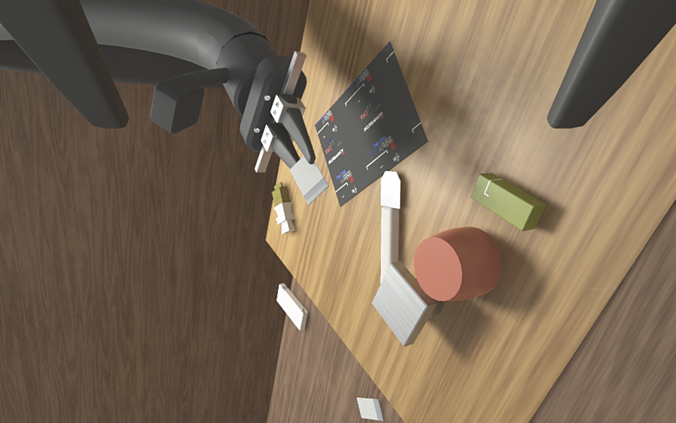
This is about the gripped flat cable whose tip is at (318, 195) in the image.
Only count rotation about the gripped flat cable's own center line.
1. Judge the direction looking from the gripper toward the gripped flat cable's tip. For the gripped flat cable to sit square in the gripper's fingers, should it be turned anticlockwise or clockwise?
clockwise

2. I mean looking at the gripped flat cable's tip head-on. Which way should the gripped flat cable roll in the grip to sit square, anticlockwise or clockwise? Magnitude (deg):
anticlockwise, 27°

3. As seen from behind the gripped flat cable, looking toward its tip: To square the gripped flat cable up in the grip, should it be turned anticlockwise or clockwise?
clockwise

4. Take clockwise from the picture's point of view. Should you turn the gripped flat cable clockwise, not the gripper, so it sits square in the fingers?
no
